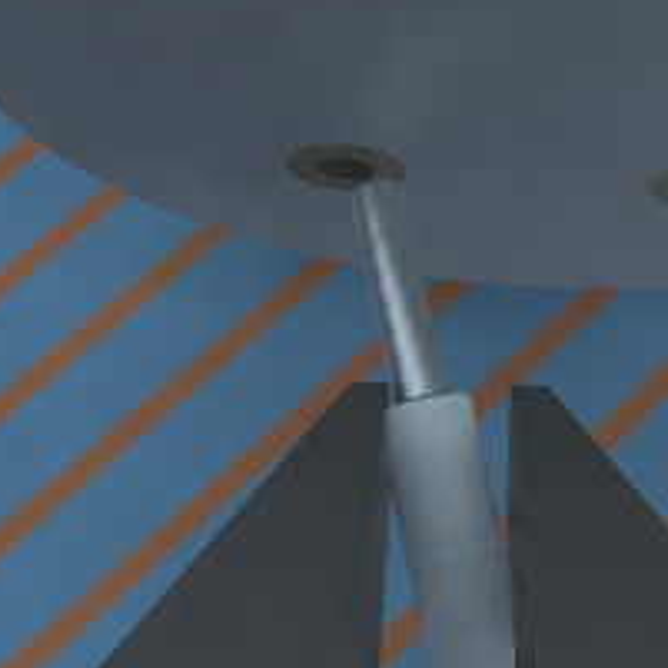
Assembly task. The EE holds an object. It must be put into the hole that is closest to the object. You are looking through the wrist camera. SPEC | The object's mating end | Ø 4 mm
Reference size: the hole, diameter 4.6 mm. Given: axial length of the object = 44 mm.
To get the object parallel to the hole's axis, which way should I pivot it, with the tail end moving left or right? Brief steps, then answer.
Tip at (373, 183)
30 mm back along its center line: (461, 577)
If it were straight, that would be at (342, 585)
The difference has a component of 118.2 px right
At about 14.42 px/mm, that's 118.2 / 14.42 = 8.2 mm
Its tail end leans asin(8.2 / 30) = 16° that way, so its tip points left
=> left
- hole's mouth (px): (345, 168)
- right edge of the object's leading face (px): (390, 180)
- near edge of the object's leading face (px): (374, 176)
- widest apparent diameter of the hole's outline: 58 px
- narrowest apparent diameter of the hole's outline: 22 px
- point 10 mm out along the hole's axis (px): (335, 288)
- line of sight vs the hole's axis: 68 deg
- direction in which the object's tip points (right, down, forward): [-0.20, -0.90, 0.39]
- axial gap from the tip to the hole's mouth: 1.5 mm
